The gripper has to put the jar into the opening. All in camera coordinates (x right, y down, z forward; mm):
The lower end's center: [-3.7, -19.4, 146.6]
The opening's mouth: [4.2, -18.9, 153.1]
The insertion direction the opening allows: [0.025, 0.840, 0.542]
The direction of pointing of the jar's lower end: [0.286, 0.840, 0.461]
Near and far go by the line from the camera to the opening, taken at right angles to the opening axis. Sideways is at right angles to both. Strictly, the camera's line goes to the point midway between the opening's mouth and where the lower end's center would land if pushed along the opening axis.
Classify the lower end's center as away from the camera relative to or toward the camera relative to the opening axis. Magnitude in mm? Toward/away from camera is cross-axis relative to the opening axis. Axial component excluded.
5.2 mm toward
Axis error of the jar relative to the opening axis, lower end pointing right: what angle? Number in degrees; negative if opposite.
15
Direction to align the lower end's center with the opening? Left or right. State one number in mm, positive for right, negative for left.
7.8
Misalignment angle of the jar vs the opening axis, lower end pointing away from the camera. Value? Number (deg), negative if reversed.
-4
